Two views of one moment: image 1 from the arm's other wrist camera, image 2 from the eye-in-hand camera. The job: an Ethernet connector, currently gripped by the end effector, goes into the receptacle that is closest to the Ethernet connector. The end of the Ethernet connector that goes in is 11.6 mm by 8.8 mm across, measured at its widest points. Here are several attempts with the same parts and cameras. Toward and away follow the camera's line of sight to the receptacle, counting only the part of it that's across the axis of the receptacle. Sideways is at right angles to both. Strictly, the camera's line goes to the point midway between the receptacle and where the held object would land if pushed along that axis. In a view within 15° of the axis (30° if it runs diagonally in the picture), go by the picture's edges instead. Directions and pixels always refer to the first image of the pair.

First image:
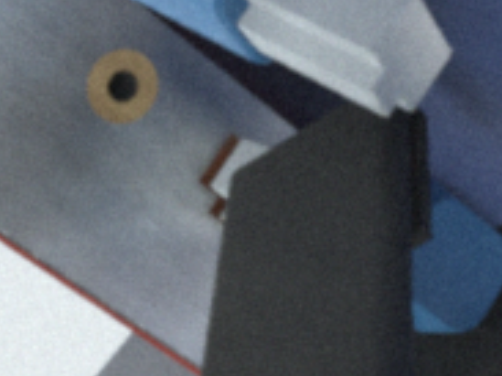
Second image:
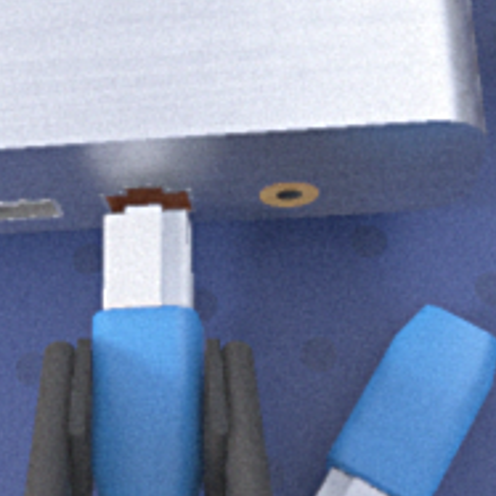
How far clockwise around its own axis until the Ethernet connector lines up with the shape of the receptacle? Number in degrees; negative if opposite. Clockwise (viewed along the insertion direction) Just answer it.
0
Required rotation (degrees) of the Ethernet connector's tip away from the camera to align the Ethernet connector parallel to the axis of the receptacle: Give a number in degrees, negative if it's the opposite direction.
0
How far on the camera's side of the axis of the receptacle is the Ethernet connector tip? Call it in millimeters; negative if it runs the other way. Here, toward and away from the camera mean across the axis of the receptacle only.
-0.1
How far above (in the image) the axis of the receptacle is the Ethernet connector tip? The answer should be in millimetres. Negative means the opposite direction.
0.0
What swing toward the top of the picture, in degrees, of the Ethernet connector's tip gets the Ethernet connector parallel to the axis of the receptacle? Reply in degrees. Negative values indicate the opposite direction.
0
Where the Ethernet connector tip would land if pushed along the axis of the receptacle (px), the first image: (250, 185)

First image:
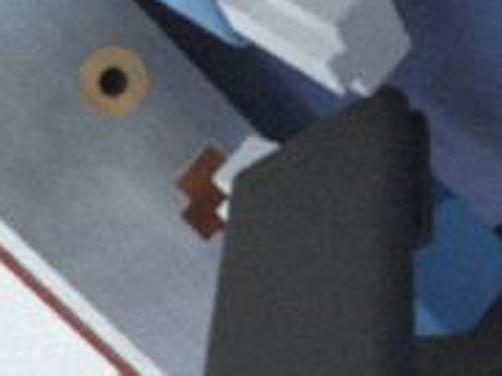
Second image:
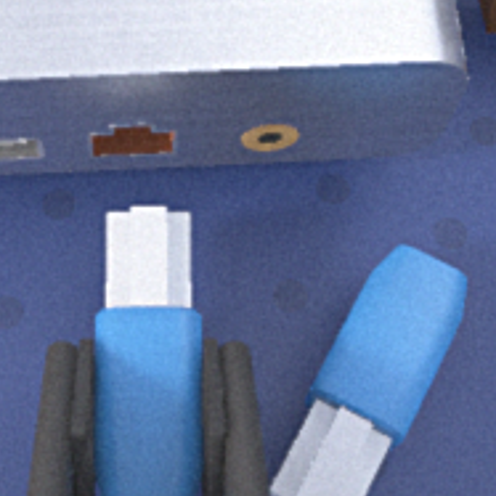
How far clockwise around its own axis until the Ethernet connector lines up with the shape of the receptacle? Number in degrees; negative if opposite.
0
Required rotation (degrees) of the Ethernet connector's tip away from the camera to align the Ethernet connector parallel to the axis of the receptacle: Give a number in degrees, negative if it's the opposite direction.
3
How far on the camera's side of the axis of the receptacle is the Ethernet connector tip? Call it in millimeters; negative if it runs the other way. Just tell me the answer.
0.9
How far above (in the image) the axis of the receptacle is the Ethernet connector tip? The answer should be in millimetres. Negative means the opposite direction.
2.2
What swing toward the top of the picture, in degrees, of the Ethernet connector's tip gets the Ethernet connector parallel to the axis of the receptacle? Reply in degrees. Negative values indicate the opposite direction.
-1
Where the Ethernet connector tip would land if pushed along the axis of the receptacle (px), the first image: (223, 176)

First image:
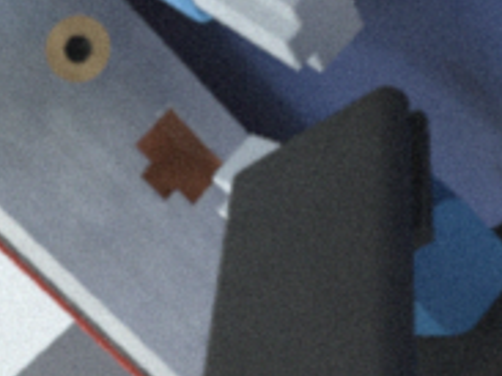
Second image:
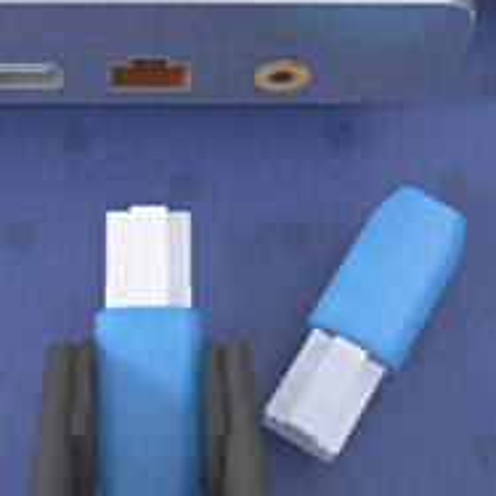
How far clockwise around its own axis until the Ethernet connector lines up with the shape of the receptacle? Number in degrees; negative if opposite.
0
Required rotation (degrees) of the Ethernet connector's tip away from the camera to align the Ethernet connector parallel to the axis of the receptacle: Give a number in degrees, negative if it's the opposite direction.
0
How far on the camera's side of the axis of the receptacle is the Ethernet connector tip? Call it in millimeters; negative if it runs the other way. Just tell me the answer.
-0.1
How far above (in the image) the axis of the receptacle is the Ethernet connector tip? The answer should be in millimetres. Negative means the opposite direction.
0.0
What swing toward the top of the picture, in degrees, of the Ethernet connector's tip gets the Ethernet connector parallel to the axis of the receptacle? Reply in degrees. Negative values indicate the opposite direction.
0
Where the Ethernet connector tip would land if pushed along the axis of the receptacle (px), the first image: (182, 157)
